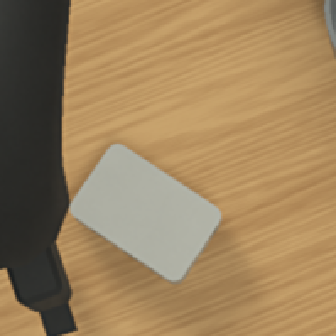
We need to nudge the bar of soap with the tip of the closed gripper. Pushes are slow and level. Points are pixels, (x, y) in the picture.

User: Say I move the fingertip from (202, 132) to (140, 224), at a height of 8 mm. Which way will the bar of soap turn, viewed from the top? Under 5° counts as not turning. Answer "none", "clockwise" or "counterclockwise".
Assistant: none

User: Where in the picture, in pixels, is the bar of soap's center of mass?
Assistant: (146, 214)
